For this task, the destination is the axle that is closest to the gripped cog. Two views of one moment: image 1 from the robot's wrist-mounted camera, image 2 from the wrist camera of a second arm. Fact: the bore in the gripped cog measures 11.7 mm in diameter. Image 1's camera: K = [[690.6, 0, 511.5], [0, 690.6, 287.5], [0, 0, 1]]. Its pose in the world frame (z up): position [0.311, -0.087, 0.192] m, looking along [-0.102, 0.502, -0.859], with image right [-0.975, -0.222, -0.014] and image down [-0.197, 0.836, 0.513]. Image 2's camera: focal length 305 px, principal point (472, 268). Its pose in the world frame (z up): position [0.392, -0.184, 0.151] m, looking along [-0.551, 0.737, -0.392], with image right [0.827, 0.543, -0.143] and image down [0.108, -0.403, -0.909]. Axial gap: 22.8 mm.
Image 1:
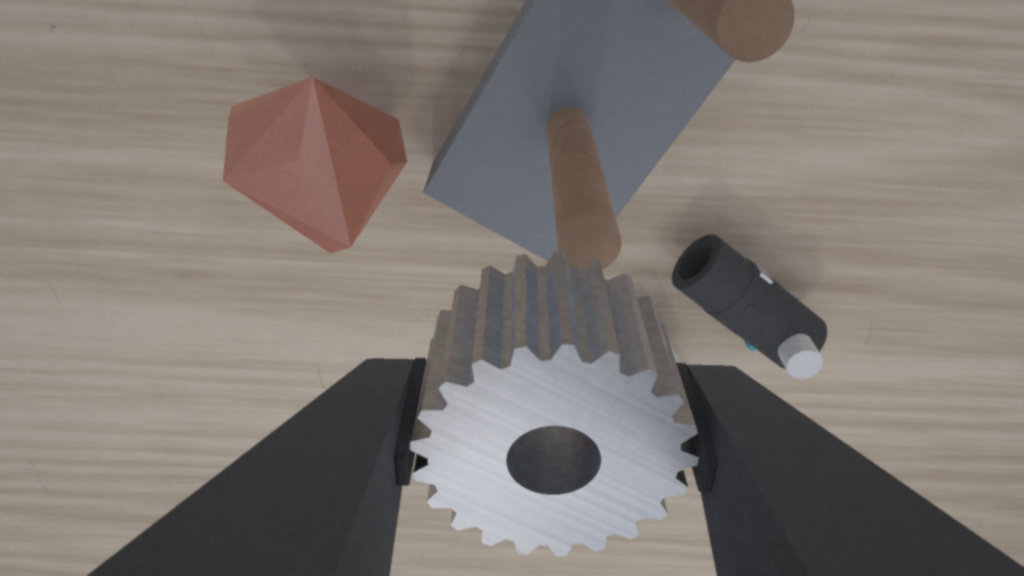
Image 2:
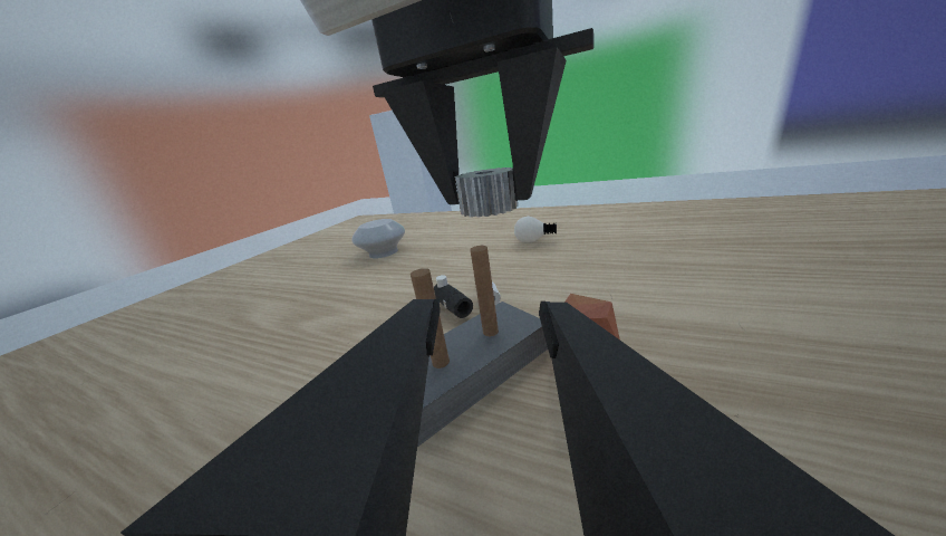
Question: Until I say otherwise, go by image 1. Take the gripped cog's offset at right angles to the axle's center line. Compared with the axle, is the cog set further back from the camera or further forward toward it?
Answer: Further back

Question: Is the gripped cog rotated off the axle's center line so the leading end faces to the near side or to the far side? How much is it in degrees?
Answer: 0°

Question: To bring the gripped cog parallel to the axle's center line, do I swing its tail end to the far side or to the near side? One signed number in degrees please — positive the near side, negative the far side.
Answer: 0
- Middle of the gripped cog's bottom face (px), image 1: (548, 355)
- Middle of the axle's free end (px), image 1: (589, 244)
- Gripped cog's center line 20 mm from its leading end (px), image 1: (553, 451)
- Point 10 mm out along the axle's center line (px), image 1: (594, 273)
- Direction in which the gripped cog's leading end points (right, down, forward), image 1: [0.01, -0.51, 0.86]
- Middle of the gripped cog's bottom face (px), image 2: (489, 209)
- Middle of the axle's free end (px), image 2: (478, 248)
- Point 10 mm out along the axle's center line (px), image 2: (476, 233)
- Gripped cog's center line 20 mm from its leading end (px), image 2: (484, 175)
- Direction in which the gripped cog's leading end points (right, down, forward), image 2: [0.14, 0.91, 0.39]
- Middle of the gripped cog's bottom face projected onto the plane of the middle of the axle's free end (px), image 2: (493, 244)
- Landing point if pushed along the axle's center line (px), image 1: (544, 279)
